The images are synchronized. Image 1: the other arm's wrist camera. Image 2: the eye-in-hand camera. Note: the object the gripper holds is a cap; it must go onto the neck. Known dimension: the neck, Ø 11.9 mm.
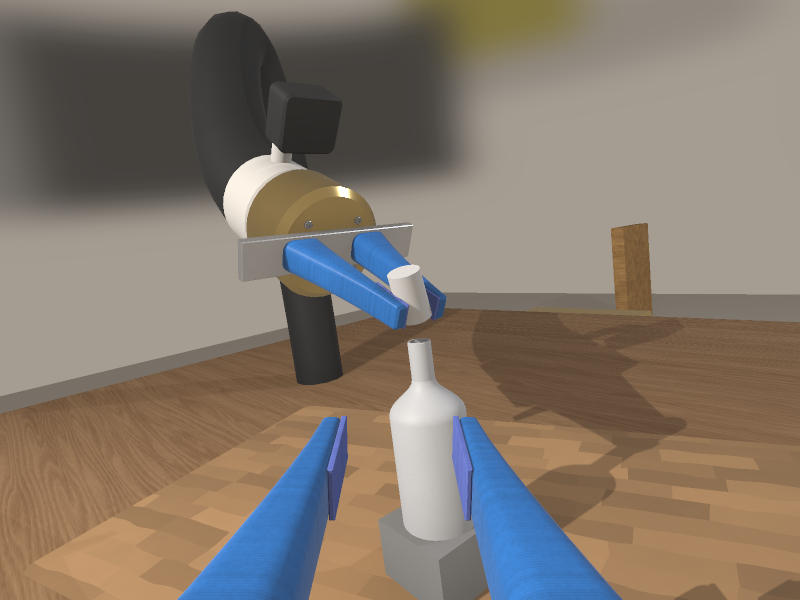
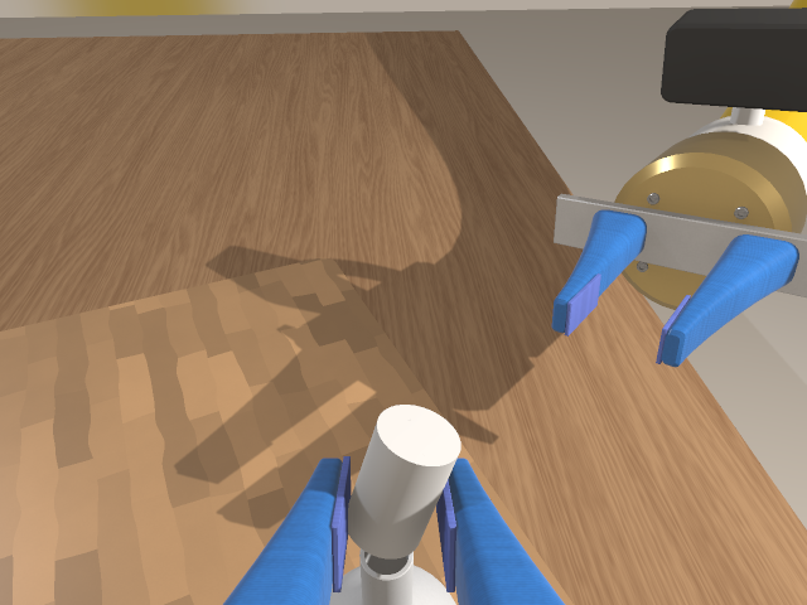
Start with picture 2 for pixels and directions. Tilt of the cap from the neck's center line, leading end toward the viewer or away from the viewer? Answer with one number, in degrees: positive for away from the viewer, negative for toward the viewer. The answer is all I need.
-7
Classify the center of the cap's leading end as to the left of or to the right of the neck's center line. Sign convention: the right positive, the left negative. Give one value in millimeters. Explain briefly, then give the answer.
Leading end at (383, 525), neck at (386, 553)
Gap along the axis ≈ 11.8 mm
Pushed straight on, it lands at (383, 557)
Its miss has a component of 3.2 px to the left
Scale that way ≈ 4.57 px/mm
Offset = 3.2 / 4.57 = 0.7 mm
So: -0.7
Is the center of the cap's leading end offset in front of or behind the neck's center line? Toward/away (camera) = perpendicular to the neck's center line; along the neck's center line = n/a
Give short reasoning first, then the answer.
Picture 2: leading end at (383, 525), neck at (386, 553)
Picture 1: leading end at (416, 317), neck at (418, 340)
Let g be the gap along the axis, d the offset away from picture 2's camera, and s the offset to the right in picture 2
s ≈ -0.7 mm
In picture 2 it looks 5.4 mm out along the axis: 0.52 g + 0.86 d = 5.4
In picture 1 it looks 11.7 mm out along the axis: 0.98 g - 0.17 d - 0.14 s = 11.7
Solving: g = 11.7 mm, d = -0.8 mm
So: In front
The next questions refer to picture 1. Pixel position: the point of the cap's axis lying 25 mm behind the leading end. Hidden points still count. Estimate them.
(403, 272)
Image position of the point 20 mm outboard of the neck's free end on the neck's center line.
(414, 302)
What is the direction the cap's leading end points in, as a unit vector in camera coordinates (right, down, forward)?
[0.26, 0.89, 0.38]
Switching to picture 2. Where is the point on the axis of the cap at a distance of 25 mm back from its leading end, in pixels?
(418, 436)
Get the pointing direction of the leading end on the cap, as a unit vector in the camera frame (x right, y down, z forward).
[-0.27, 0.84, 0.47]
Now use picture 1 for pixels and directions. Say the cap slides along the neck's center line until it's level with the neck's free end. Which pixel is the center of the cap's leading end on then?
(418, 340)
